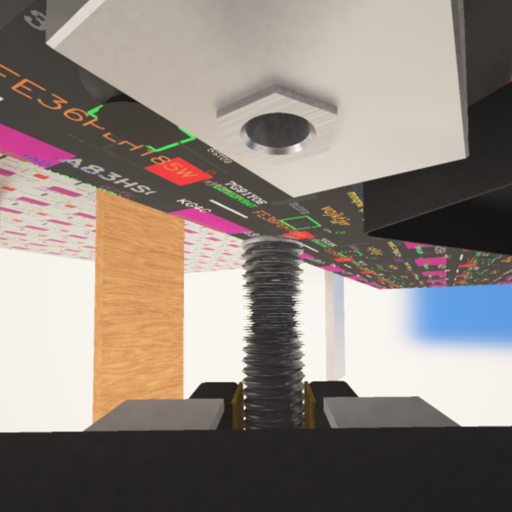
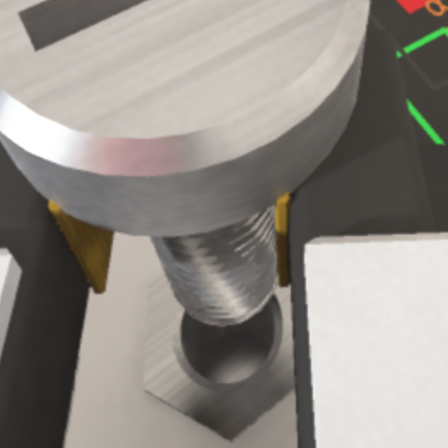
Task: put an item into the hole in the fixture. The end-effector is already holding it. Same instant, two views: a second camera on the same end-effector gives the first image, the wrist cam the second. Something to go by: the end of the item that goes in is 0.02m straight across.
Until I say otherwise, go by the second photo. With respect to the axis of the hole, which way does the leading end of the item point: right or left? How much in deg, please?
0 degrees
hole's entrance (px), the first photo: (278, 136)
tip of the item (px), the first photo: (272, 242)
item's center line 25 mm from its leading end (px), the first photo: (273, 322)
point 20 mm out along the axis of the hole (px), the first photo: (278, 198)
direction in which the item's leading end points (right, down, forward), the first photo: [-0.01, -1.00, 0.04]
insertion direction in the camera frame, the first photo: [-0.01, -1.00, 0.04]
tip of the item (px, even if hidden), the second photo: (224, 266)
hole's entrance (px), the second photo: (227, 325)
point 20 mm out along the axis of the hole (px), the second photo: (219, 295)
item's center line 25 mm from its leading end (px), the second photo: (212, 207)
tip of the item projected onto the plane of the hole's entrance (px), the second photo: (236, 321)
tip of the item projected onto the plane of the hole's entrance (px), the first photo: (271, 137)
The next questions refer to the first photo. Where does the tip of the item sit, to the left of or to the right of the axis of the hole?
left
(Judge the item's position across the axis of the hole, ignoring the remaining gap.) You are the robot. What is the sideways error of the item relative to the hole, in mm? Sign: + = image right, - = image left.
-1.9 mm
